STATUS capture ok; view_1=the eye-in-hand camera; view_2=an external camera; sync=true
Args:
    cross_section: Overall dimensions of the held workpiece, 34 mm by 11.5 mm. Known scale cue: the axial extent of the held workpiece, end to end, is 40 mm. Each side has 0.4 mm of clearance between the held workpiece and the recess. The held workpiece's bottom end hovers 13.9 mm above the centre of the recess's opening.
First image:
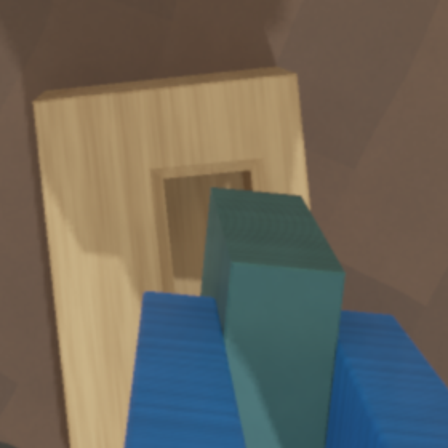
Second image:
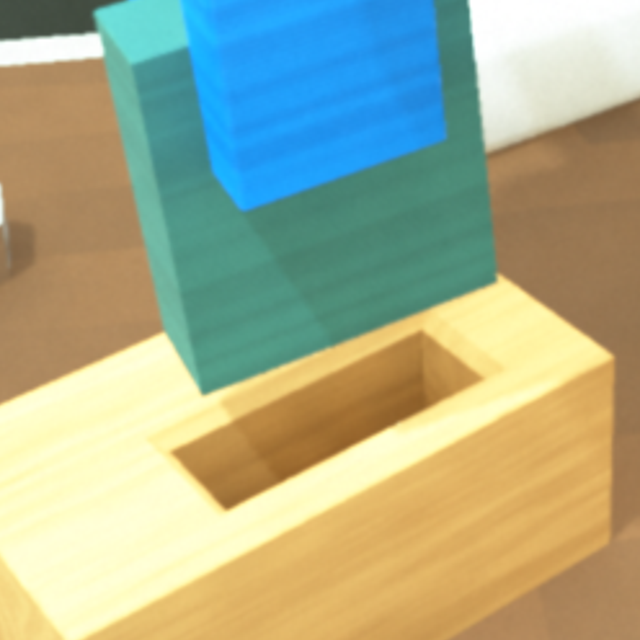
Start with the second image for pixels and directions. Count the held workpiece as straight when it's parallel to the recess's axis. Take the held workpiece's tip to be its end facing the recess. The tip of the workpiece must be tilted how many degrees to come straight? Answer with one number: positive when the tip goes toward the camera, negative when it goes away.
+2.1°
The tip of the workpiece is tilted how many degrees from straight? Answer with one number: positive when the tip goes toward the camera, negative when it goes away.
-2.1°
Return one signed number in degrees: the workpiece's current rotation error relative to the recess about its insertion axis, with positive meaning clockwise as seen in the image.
11.0
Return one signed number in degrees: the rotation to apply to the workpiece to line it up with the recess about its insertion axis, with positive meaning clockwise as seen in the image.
-11.0
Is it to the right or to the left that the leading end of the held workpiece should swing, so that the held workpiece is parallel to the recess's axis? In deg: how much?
4.0 deg left
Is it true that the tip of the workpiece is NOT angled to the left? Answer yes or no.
yes
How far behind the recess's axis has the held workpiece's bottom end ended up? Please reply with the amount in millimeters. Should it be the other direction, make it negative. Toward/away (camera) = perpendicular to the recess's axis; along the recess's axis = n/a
-1.9
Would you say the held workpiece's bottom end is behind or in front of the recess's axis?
In front
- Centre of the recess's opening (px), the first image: x=219, y=298
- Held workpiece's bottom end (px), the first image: x=242, y=317
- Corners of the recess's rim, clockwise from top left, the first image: x=163, y=180, x=251, y=171, x=276, y=416, x=188, y=423
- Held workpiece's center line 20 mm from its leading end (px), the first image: x=255, y=365
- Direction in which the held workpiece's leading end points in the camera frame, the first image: [0.10, -0.14, 0.98]
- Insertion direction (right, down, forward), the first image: [0.11, -0.06, 0.99]
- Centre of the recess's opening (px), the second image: x=329, y=402
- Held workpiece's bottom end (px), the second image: x=332, y=310
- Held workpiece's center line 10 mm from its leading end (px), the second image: x=321, y=235
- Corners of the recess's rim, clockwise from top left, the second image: x=166, y=439, x=421, y=317, x=485, y=367, x=225, y=499
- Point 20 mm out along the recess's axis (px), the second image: x=319, y=254
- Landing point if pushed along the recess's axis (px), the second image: x=339, y=412
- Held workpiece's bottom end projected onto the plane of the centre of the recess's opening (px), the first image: x=235, y=297
